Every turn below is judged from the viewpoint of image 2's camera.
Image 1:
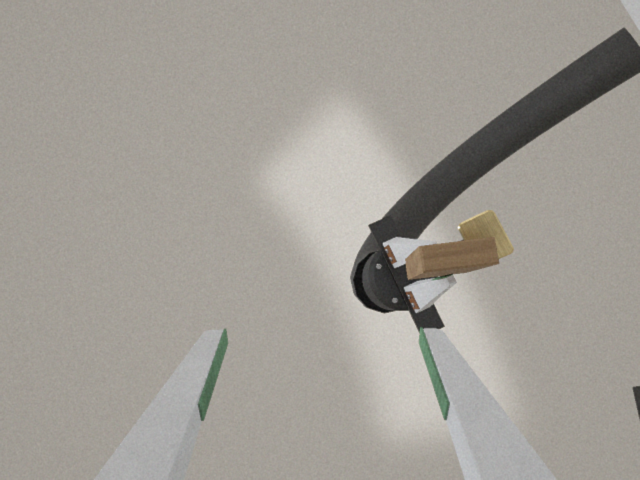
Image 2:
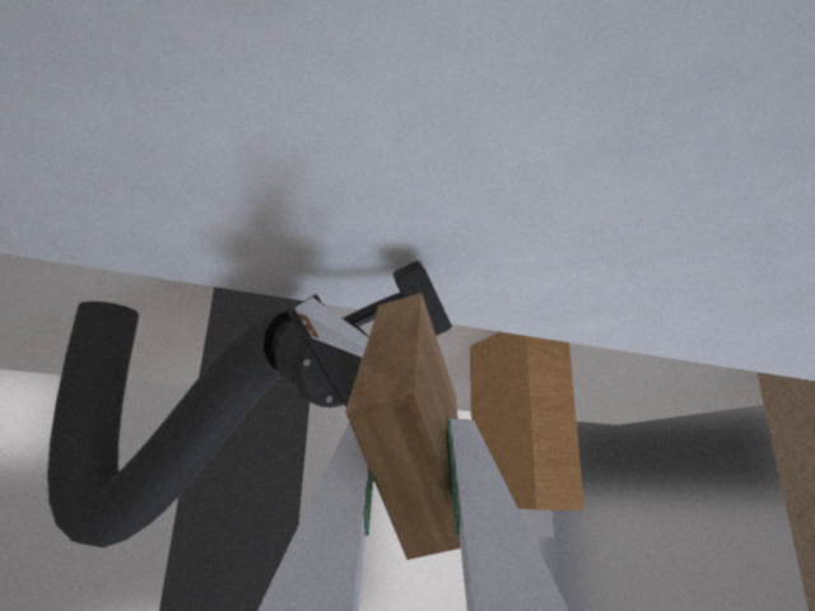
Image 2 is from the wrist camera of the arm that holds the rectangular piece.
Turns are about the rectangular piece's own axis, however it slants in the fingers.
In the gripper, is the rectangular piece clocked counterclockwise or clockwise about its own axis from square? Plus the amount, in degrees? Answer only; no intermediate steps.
17.7° counterclockwise
